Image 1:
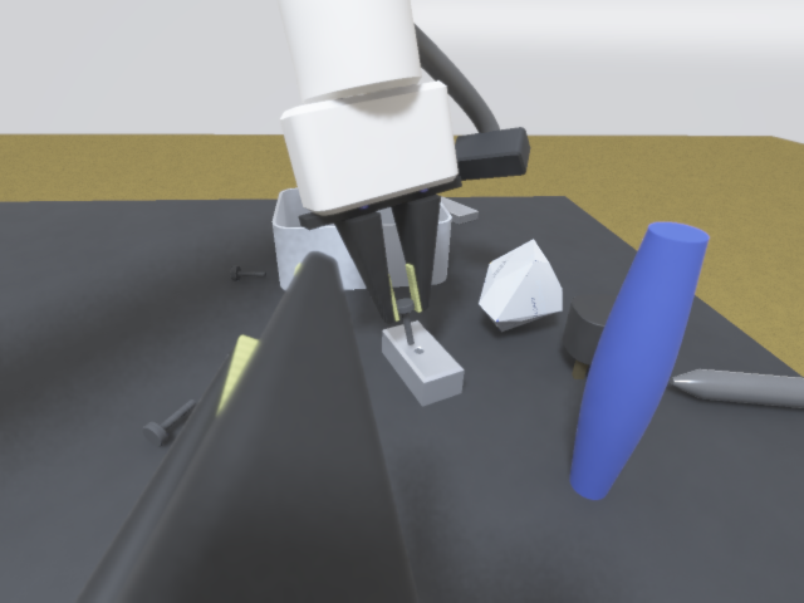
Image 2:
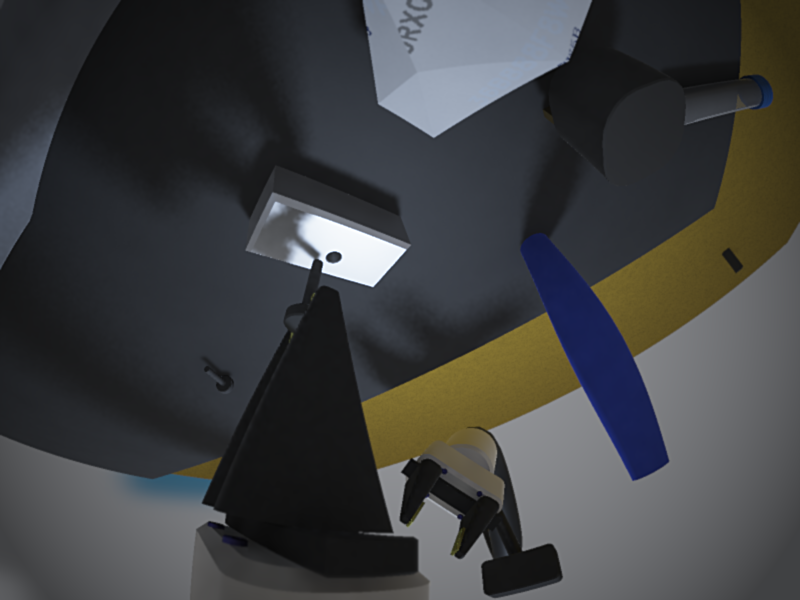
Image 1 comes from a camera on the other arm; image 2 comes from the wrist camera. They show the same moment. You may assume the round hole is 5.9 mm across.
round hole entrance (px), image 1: (419, 350)
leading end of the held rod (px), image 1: (411, 343)
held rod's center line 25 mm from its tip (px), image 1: (403, 306)
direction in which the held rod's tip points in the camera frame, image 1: [0.18, 0.91, 0.37]
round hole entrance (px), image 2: (333, 257)
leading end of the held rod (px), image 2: (318, 263)
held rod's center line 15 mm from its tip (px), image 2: (310, 295)
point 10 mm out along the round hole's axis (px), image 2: (336, 277)
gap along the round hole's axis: 2.5 mm
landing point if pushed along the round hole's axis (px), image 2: (317, 258)
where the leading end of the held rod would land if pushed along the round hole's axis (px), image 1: (410, 346)

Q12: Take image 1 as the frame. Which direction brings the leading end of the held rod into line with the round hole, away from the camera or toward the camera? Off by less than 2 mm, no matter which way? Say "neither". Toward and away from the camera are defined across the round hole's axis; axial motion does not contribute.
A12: toward

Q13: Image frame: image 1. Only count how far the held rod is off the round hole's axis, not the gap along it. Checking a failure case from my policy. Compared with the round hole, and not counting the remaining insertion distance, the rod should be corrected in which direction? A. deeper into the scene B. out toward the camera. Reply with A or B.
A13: B

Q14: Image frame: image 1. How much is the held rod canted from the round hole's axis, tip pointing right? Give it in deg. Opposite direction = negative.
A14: 12.2

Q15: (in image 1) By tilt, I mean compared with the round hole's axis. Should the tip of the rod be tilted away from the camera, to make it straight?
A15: Yes

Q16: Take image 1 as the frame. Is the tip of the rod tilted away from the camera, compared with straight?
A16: No

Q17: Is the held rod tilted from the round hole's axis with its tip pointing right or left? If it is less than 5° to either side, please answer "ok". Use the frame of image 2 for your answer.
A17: right
